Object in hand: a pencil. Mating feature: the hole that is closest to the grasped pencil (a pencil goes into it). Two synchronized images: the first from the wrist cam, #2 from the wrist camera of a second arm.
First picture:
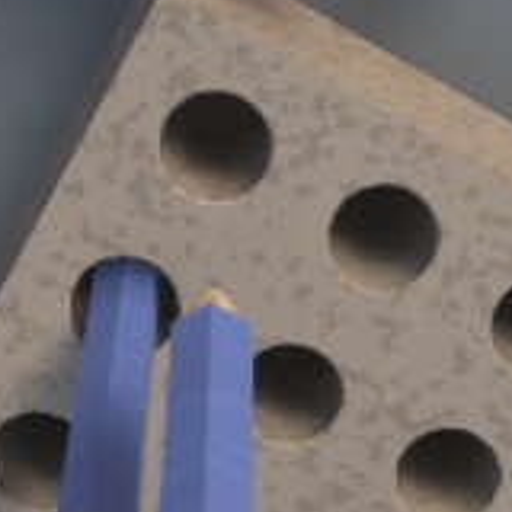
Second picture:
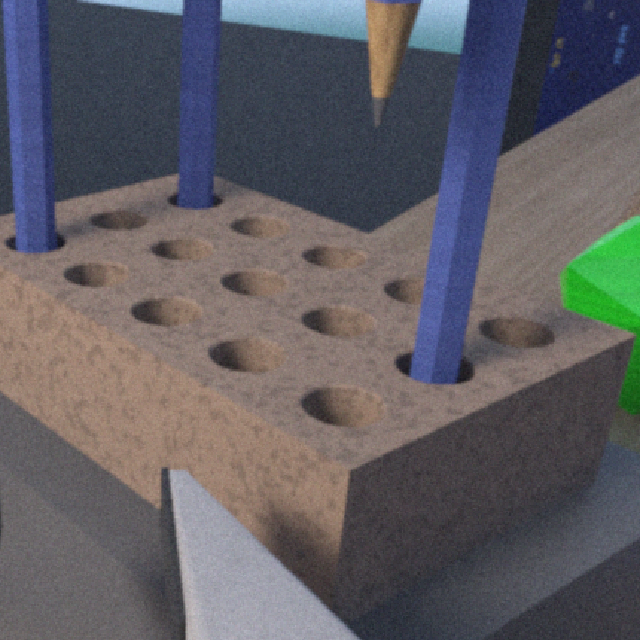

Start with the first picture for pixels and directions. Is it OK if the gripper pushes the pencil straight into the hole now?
Yes. It's lined up and straight, so push it straight in.
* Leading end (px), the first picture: (214, 286)
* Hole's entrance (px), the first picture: (215, 147)
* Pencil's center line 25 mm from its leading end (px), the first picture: (211, 378)
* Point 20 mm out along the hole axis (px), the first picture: (213, 200)
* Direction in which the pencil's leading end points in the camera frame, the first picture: [-0.02, -0.46, 0.89]
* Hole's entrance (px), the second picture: (343, 405)
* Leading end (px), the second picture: (377, 125)
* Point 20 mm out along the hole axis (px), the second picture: (357, 287)
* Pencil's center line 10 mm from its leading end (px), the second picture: (387, 50)
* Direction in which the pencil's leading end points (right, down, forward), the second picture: [0.00, 0.85, 0.53]
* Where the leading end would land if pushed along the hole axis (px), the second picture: (344, 400)
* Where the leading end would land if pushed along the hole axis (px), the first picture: (217, 160)
